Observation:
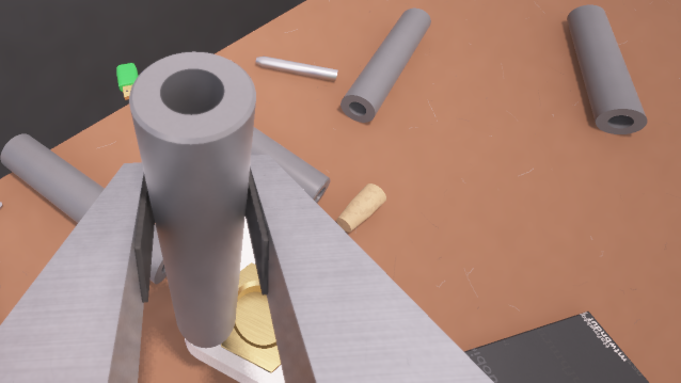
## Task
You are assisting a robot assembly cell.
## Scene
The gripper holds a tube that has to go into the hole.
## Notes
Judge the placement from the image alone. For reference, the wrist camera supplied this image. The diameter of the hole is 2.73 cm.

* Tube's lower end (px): (205, 313)
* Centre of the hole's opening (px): (260, 312)
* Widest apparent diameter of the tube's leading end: 66 px
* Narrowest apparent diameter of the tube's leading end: 60 px
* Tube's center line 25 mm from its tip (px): (204, 292)
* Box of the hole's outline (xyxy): [233, 284, 287, 344]
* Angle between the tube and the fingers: 69°
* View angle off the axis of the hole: 17°
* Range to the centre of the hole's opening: 24.4 cm
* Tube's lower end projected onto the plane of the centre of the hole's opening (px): (206, 333)
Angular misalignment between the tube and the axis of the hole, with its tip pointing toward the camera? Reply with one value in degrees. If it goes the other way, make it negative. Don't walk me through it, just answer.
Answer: 1
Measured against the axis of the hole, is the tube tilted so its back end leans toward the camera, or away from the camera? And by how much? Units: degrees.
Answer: 1° away
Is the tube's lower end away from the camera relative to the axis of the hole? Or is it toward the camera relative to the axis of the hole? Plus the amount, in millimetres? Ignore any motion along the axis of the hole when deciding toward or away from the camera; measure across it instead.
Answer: 15.0 mm toward
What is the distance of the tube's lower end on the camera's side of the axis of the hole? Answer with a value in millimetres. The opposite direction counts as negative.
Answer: 15.0
